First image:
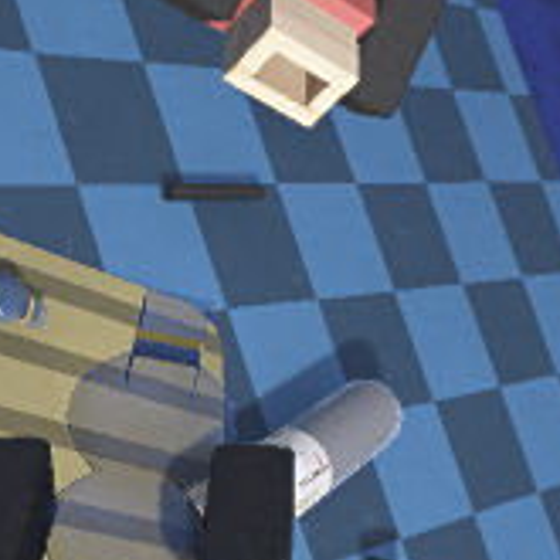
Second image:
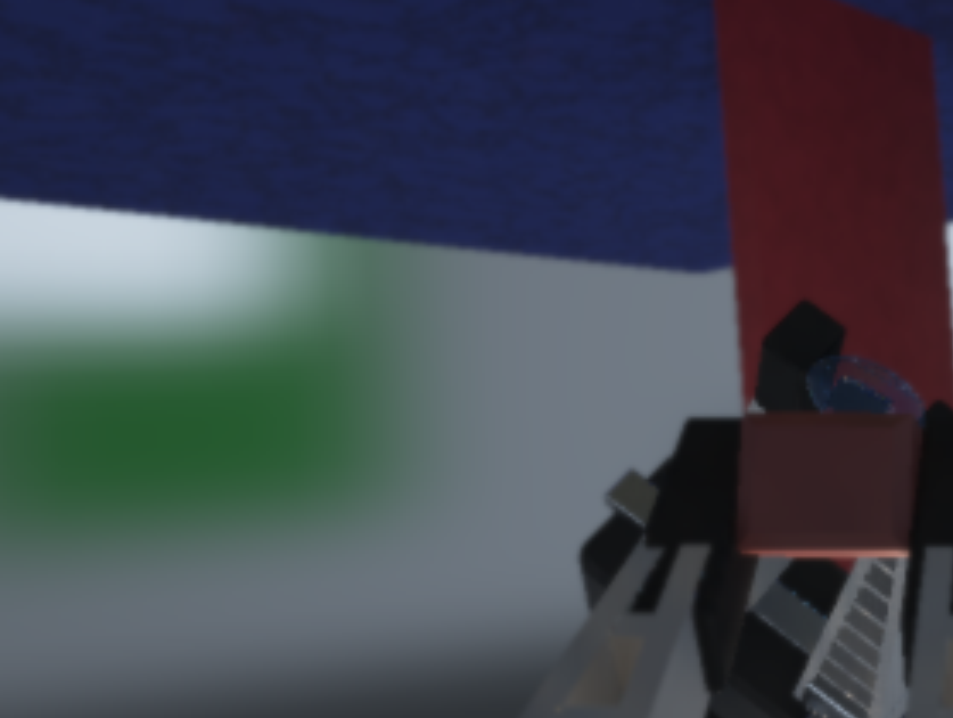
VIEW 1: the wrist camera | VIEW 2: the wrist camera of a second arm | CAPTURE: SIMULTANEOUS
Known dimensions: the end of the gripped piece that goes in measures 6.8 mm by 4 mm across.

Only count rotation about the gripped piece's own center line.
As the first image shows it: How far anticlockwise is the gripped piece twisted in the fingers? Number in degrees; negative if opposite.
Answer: -6.8
